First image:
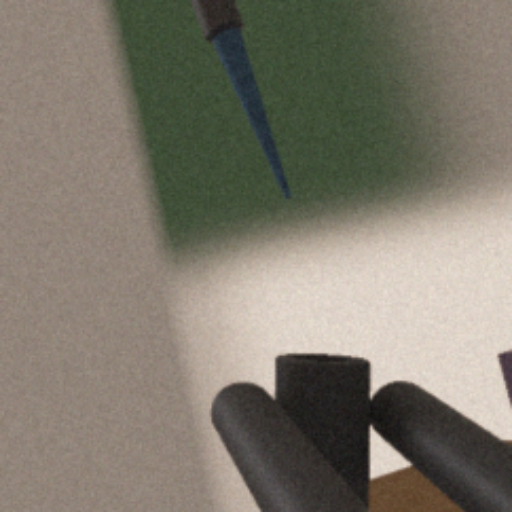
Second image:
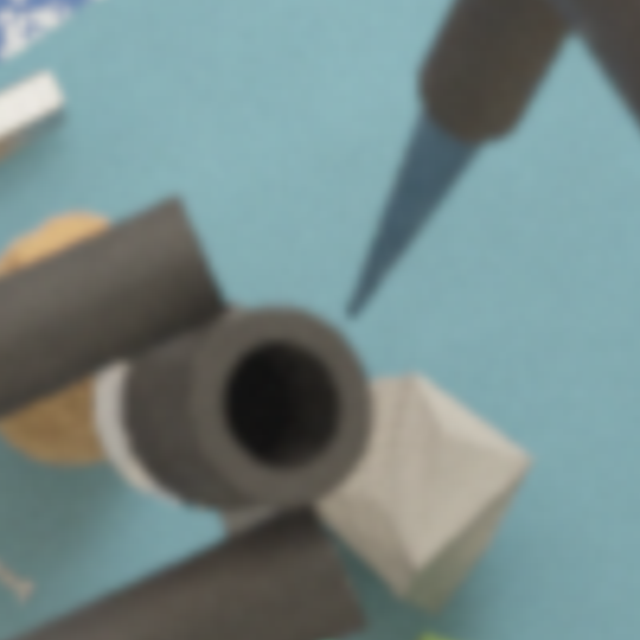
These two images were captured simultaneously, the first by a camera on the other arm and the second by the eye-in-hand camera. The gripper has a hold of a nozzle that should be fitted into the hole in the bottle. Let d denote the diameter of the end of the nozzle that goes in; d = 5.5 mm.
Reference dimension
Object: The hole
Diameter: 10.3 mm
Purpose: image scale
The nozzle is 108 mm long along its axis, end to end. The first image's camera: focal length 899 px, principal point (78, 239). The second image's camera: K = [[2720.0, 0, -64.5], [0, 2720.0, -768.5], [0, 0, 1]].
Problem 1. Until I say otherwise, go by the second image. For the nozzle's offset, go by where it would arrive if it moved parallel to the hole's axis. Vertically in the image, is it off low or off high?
High
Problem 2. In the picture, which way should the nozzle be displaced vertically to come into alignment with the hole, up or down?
Down
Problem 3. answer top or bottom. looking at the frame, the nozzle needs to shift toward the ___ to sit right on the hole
bottom
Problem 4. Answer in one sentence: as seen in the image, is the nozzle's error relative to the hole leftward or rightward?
Its error is rightward.
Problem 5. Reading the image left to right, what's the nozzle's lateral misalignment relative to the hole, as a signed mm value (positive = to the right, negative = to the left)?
+2.2 mm
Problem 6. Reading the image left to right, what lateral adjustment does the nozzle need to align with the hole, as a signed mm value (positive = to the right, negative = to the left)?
-2.2 mm
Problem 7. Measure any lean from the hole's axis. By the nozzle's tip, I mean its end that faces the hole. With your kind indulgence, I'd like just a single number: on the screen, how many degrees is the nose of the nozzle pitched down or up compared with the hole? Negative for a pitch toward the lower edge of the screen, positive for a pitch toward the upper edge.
-22°
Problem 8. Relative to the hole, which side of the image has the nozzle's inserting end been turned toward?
Left
